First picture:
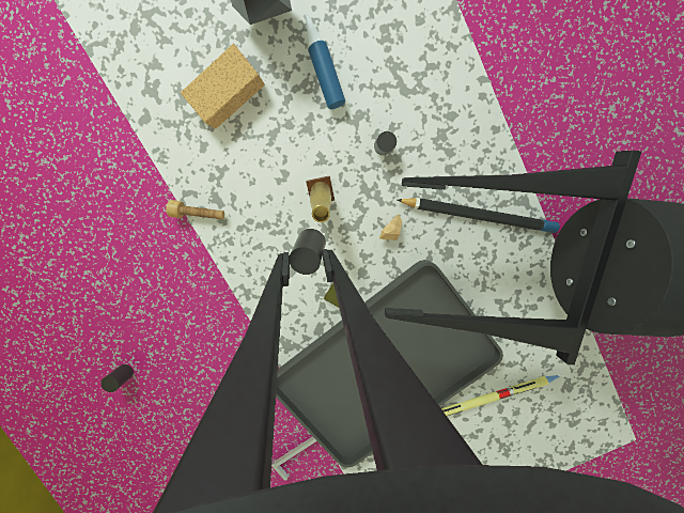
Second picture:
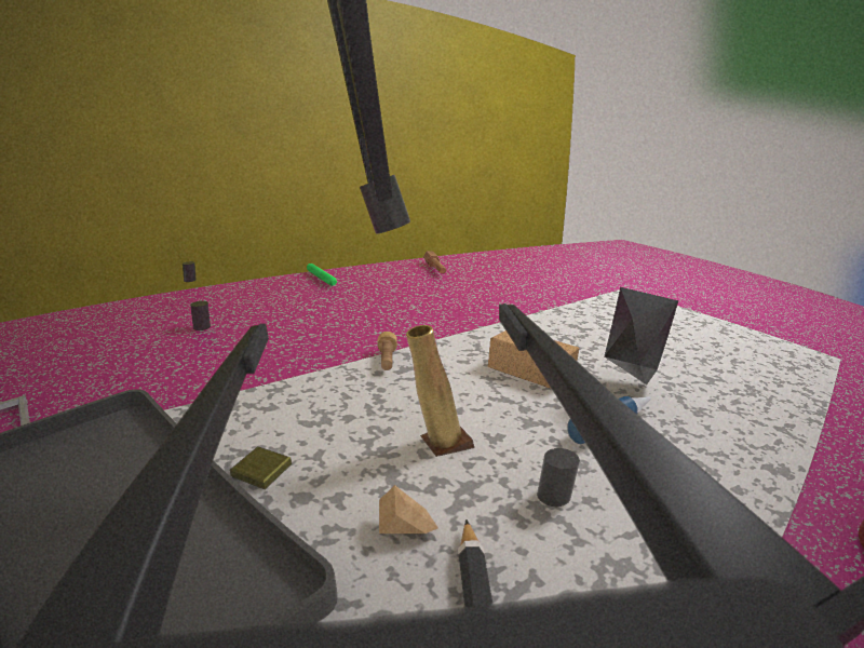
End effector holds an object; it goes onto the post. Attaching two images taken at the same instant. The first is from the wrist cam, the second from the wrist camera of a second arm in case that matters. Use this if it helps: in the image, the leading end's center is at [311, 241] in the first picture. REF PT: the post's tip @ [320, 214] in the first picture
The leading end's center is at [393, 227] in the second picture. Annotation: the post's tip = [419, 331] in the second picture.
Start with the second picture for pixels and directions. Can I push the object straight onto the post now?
Not yet. Swing the object's tail end 6° to the right and 8° toward the viewer, pivoting on its leading end. Shift the object 4.7 mm toward the viewer. Then guide it straight on.
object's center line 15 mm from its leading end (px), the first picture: [306, 256]
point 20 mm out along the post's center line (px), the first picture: [321, 225]
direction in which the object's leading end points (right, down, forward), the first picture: [0.09, -0.50, 0.86]
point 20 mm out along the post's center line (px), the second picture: [408, 286]
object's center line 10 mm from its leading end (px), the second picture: [384, 203]
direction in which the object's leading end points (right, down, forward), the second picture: [0.31, 0.90, 0.30]
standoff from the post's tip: 43.6 mm
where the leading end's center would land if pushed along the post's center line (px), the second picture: [417, 326]
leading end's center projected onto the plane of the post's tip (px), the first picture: [313, 214]
